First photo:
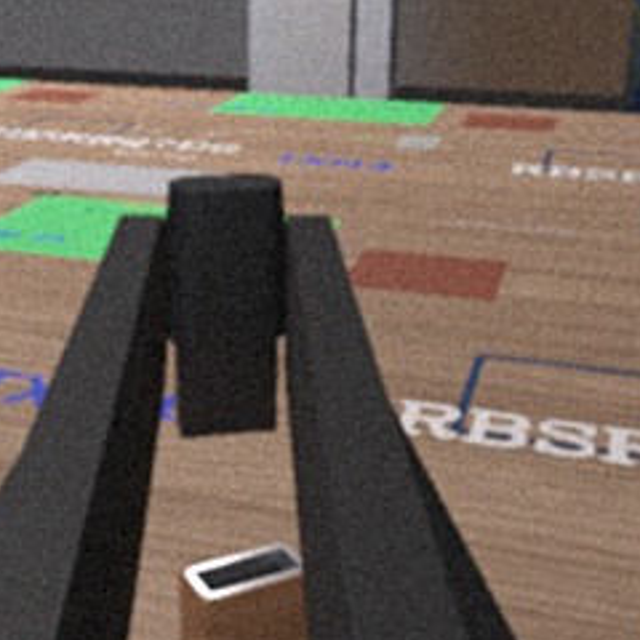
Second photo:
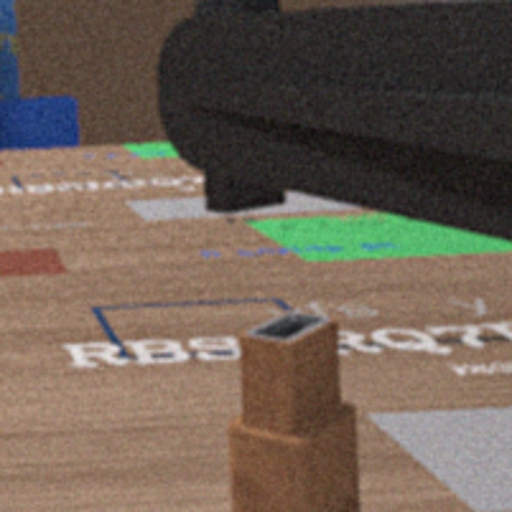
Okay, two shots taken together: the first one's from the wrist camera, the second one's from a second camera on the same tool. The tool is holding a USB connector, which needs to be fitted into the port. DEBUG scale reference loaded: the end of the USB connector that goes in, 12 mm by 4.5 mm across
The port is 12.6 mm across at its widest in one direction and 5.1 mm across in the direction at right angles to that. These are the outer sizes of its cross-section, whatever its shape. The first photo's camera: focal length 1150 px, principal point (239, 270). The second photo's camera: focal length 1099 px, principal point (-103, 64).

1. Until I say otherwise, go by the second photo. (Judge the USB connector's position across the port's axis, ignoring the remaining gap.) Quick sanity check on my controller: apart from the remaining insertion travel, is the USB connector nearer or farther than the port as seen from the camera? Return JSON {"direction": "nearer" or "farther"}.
{"direction": "farther"}
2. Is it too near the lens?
No
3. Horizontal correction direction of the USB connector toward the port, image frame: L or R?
R
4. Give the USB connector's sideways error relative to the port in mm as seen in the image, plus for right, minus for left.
-5 mm
